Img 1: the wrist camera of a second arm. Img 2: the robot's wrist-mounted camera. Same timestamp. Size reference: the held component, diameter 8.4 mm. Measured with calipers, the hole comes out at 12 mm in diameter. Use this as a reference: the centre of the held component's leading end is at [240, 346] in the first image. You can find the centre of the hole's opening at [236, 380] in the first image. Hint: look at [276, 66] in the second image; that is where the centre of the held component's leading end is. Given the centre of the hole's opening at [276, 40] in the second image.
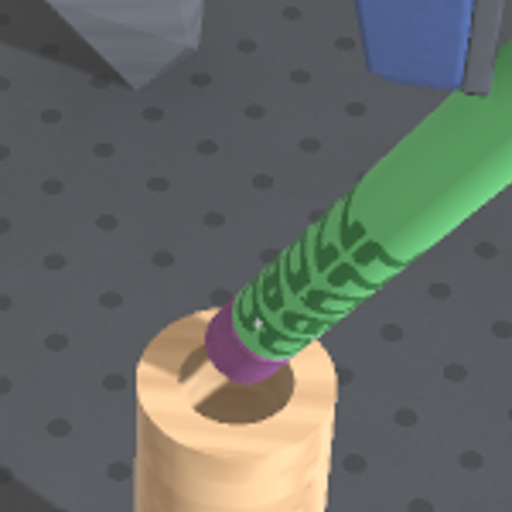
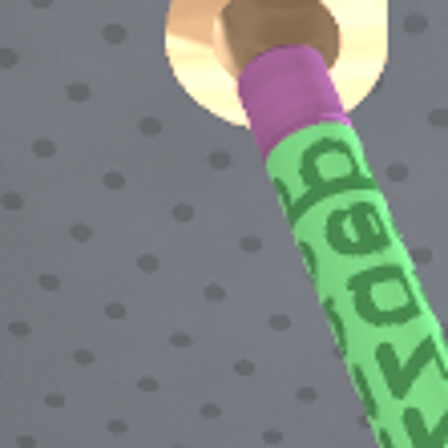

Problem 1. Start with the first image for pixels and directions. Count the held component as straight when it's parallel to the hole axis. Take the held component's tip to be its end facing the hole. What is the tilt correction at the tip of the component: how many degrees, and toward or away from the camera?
24° toward the camera
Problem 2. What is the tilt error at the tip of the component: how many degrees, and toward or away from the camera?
24° away from the camera
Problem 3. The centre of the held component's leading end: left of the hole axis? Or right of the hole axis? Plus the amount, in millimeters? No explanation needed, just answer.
right, 0.3 mm
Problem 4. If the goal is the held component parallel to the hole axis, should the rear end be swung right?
no
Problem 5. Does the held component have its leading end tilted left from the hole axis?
yes
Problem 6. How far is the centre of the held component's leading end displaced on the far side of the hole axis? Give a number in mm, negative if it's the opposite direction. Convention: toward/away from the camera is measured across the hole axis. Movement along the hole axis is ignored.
0.3
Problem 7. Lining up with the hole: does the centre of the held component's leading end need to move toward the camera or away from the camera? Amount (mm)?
toward, 0.3 mm
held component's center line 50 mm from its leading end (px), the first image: [439, 174]
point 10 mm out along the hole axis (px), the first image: [240, 313]
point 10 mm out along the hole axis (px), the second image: [270, 103]
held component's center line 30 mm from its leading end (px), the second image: [394, 349]
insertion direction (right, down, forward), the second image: [-0.05, -0.67, 0.74]
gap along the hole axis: 4.8 mm
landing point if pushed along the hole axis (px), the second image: [278, 37]
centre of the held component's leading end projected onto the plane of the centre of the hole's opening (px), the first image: [239, 378]
